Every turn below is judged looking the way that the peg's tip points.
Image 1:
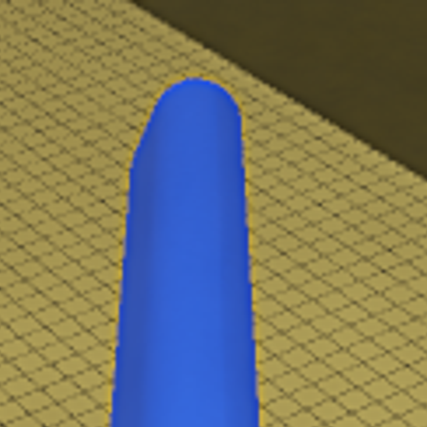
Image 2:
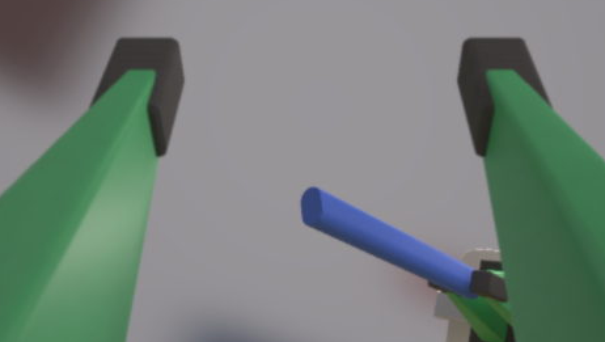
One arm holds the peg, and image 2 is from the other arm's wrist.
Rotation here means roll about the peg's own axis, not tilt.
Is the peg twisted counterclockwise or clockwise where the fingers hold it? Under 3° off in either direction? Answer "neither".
Clockwise

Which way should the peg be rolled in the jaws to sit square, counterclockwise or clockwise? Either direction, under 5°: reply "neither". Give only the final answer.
Counterclockwise
